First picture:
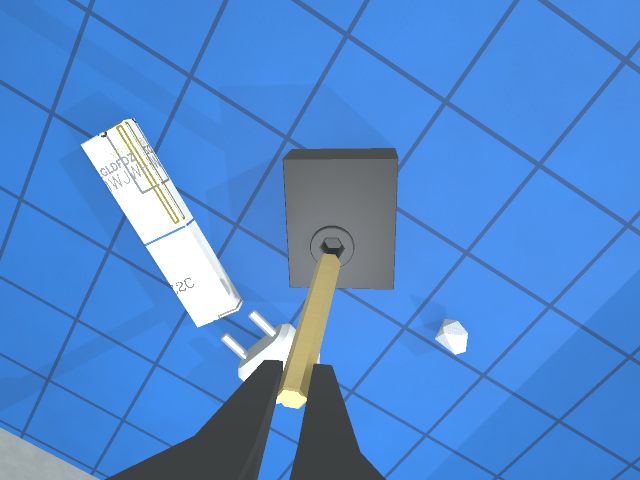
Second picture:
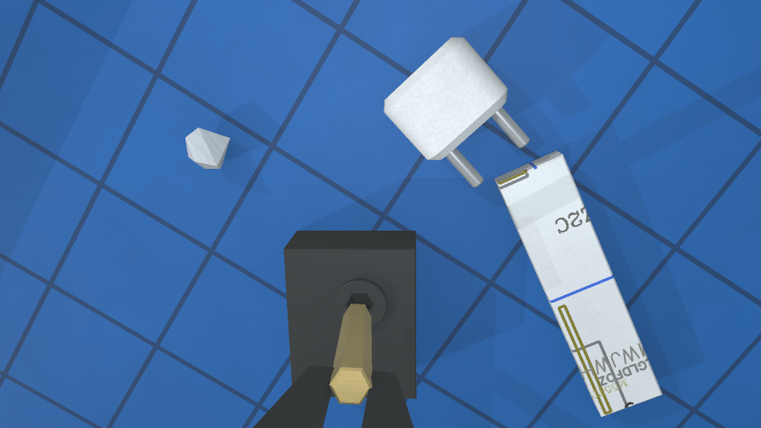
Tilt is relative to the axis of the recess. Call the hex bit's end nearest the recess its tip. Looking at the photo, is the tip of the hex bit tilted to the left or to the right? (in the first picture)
To the right.
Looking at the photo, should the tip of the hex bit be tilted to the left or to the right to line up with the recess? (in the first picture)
To the left.
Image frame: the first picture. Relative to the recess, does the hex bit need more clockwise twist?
No.
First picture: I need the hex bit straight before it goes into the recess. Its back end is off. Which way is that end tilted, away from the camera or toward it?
Away from the camera.
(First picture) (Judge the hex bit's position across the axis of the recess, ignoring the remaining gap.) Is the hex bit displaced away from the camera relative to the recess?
Yes
